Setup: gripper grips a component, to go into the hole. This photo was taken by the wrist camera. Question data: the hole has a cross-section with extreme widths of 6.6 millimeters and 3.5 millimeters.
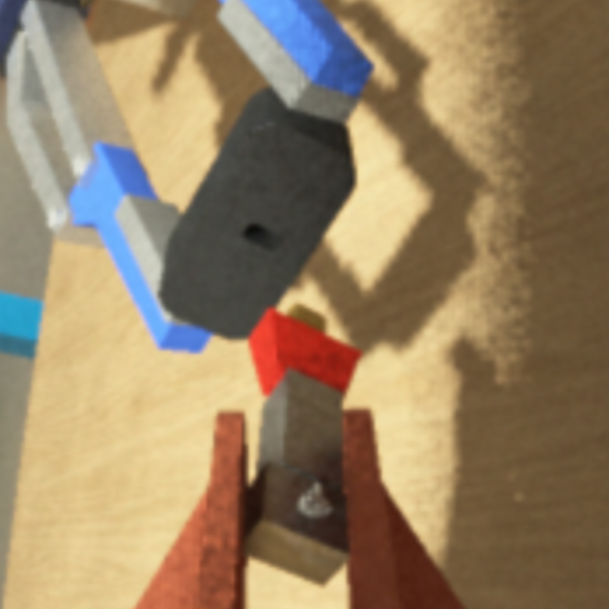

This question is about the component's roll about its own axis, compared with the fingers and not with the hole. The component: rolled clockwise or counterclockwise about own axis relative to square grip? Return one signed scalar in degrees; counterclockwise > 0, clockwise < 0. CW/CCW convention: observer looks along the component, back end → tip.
-31

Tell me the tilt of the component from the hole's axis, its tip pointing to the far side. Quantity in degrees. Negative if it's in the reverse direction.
1

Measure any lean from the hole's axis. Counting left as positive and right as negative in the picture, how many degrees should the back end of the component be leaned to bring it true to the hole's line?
-3°

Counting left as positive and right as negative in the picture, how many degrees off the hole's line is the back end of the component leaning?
3°

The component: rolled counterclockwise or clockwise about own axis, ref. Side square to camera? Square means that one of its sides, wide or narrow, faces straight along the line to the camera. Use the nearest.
Clockwise
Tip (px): (306, 314)
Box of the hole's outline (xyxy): [243, 223, 282, 251]
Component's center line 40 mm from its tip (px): (296, 509)
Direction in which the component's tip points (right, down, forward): [0.07, -0.46, 0.89]
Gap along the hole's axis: 22.4 mm
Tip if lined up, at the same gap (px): (261, 315)
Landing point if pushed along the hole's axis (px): (303, 236)
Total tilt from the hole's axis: 3°
